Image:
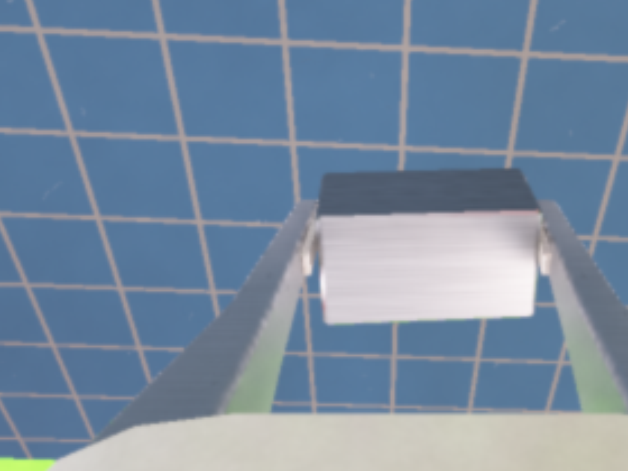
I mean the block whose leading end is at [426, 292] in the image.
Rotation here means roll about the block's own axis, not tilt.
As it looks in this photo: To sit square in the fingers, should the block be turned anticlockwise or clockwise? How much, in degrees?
4° clockwise

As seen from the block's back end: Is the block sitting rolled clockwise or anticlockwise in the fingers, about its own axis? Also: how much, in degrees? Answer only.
4° anticlockwise
